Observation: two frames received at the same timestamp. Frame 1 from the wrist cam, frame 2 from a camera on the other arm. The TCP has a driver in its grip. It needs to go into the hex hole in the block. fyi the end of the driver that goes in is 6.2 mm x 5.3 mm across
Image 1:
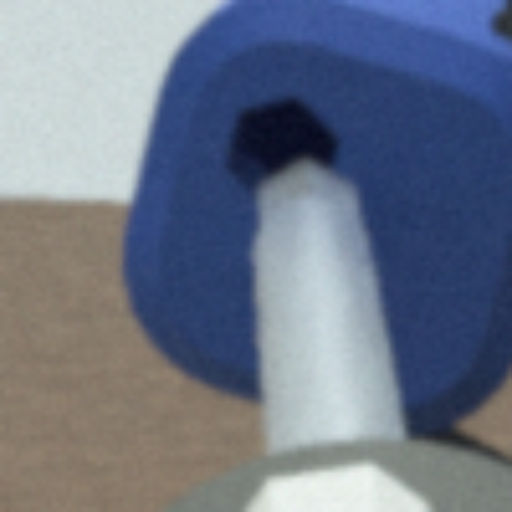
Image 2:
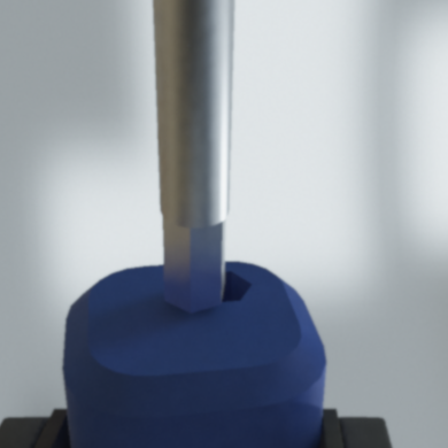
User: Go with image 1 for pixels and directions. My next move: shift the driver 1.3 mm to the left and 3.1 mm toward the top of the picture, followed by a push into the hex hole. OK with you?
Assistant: No. Tilt the driver's rear end 8° to the left and 3° toward the top of the picture, pivoting on its tip. Turn it 16° clockwise, as seen from its rear end. Then make that move, and guide it straight in.
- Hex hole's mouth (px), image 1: (282, 154)
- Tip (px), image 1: (307, 211)
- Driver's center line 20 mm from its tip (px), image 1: (318, 300)
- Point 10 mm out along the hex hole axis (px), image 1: (258, 185)
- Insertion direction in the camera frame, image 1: [-0.02, -0.32, 0.95]
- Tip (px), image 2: (194, 295)
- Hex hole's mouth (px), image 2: (218, 286)
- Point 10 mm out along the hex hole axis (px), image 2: (218, 194)
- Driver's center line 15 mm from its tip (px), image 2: (194, 159)
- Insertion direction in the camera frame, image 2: [-0.03, 0.89, 0.46]
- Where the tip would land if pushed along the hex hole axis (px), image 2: (195, 300)
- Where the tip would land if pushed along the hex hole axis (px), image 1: (308, 209)
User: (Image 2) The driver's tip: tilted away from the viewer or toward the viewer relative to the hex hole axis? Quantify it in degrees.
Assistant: Away, 9°
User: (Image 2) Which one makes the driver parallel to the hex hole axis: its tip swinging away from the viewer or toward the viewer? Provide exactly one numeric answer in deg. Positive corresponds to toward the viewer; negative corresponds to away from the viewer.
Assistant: 9
